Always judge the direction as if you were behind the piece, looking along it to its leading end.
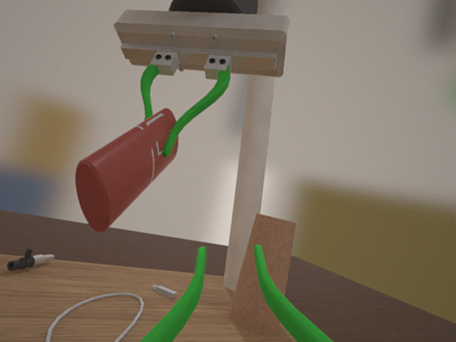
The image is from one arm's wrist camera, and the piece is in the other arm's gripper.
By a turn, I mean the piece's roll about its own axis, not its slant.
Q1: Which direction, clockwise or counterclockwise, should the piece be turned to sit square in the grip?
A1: clockwise

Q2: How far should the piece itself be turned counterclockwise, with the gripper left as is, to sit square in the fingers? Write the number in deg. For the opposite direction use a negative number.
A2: -4
